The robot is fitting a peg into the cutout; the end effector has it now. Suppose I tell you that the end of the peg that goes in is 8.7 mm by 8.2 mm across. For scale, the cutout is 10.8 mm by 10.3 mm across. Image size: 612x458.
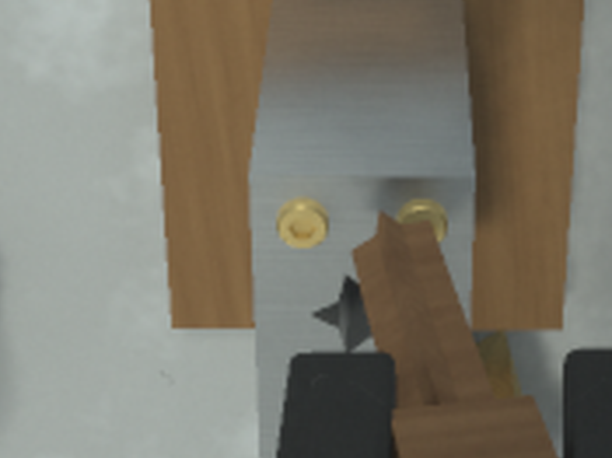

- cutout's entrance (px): (361, 314)
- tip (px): (395, 246)
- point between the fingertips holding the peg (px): (480, 422)
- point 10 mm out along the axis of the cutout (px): (360, 369)
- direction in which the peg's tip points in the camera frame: [-0.19, -0.36, 0.91]
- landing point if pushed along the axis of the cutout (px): (395, 210)
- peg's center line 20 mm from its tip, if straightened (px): (395, 363)
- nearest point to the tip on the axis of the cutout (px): (360, 353)
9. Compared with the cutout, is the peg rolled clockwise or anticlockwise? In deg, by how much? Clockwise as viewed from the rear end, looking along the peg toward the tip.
2° anticlockwise
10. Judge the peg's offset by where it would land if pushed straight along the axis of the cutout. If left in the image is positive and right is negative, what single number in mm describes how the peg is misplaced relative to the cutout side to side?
-3 mm
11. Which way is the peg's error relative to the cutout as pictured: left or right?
Right
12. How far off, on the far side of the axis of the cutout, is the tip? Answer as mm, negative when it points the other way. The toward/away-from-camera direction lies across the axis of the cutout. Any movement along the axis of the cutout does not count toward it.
-14
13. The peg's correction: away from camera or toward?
Away from the camera.
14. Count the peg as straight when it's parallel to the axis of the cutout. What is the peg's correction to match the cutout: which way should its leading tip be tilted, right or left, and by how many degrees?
Right, 7 degrees
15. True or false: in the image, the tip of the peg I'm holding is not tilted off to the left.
False
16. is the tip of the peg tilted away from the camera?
yes
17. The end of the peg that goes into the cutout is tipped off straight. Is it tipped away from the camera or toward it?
away
